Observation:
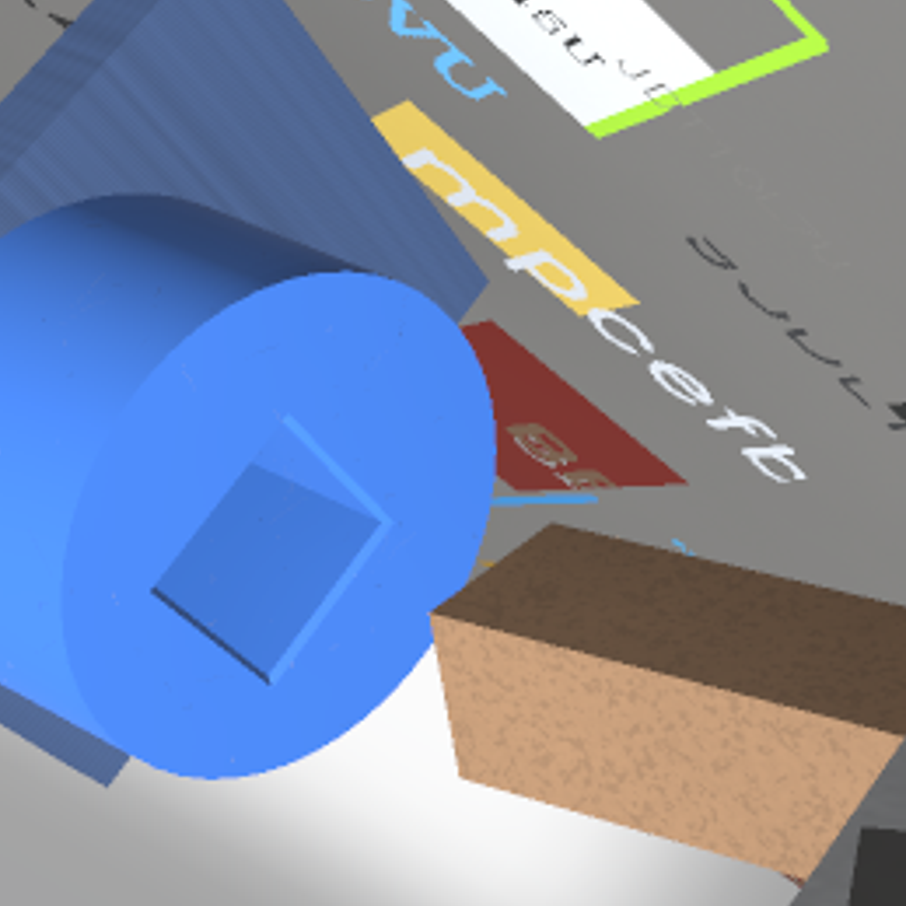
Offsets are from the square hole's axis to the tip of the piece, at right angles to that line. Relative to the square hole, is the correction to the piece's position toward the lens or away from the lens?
Away from the lens

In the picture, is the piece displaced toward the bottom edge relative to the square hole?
No

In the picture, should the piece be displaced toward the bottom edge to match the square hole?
Yes

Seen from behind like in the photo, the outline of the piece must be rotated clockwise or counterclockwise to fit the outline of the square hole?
counterclockwise

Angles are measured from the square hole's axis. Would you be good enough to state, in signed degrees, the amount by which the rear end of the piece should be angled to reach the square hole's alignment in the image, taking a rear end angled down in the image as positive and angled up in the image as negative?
+9°

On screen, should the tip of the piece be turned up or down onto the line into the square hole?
up

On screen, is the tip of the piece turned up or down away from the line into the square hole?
down
